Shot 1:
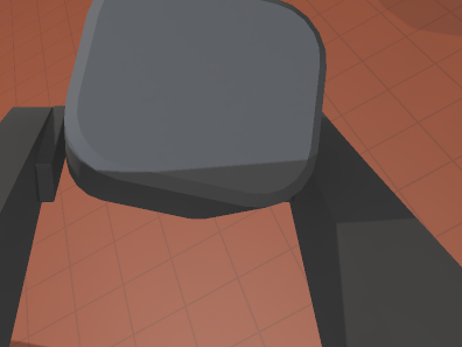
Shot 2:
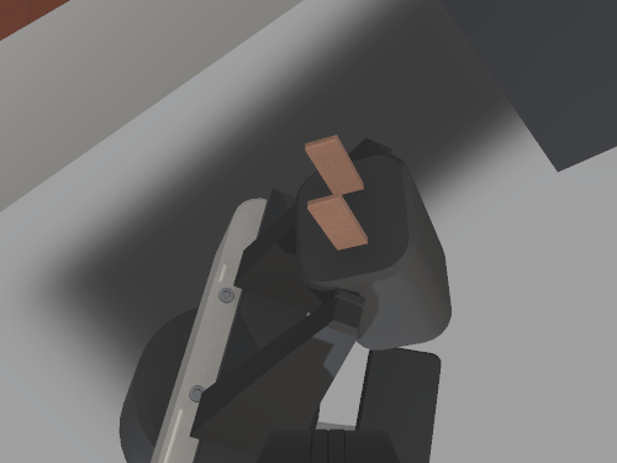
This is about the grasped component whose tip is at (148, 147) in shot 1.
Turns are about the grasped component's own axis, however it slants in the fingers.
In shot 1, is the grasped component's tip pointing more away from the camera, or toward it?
away

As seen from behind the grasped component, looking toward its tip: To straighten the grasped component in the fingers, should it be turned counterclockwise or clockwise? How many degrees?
11° counterclockwise

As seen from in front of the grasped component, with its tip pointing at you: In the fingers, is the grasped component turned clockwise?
no

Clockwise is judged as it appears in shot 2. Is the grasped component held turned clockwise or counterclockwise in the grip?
counterclockwise

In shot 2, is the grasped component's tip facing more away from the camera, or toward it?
toward
